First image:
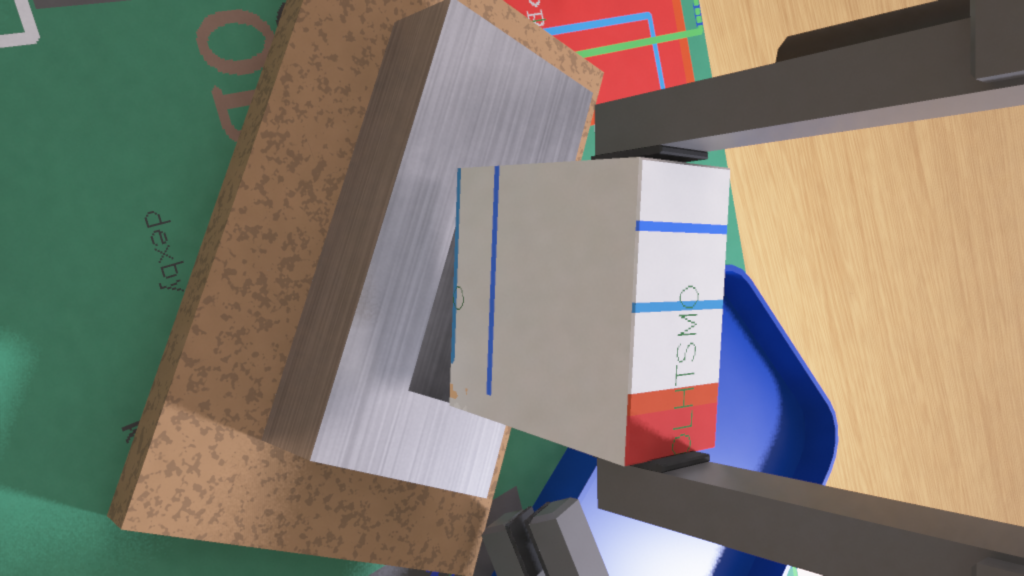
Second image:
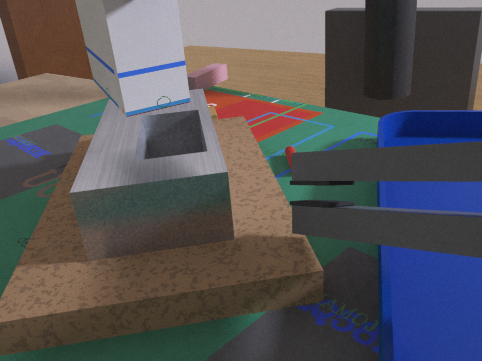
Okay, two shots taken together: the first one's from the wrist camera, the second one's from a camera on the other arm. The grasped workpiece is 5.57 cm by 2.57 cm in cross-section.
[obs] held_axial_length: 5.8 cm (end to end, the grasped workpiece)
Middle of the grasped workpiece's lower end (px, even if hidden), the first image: [496, 287]
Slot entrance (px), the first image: [481, 298]
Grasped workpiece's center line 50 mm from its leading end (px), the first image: [649, 307]
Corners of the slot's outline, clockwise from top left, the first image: [469, 176], [545, 216], [492, 415], [408, 390]
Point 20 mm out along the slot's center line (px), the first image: [529, 300]
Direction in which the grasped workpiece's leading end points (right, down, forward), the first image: [-0.61, -0.08, 0.79]
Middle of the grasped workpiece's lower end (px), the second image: [138, 91]
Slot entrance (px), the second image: [170, 131]
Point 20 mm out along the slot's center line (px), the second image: [163, 88]
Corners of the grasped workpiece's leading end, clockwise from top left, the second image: [95, 82], [146, 71], [189, 102], [127, 116]
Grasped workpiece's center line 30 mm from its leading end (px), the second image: [124, 18]
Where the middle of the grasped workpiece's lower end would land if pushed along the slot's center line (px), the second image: [146, 134]
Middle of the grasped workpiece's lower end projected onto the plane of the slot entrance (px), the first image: [449, 285]
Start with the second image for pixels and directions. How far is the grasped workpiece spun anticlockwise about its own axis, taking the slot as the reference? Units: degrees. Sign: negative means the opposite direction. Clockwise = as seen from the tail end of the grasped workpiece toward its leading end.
19
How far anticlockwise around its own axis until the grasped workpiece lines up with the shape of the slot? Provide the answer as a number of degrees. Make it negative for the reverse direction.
-19
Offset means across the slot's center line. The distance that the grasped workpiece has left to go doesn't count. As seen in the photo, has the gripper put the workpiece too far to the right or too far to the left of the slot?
It has put it too far to the left.
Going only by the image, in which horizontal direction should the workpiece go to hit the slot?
Rightward
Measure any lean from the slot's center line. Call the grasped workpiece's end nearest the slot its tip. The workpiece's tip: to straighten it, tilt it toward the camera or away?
Toward, by 4°.
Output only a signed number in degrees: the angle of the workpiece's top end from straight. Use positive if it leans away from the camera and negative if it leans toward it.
-4
